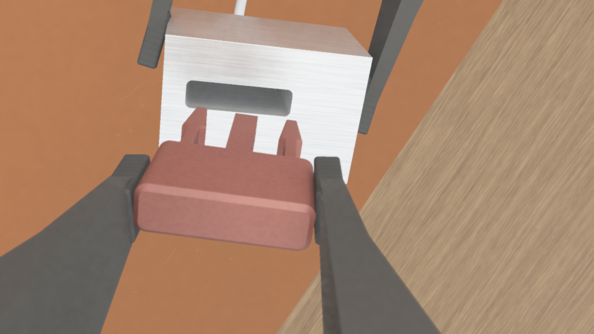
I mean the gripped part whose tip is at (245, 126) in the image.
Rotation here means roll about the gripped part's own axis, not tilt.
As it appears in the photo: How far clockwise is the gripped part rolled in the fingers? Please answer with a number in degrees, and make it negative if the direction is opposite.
8

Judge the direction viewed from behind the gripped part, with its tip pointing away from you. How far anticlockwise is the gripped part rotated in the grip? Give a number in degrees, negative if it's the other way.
-8

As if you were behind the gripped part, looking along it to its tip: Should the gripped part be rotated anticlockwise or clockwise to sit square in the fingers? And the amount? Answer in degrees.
Anticlockwise, 8 degrees
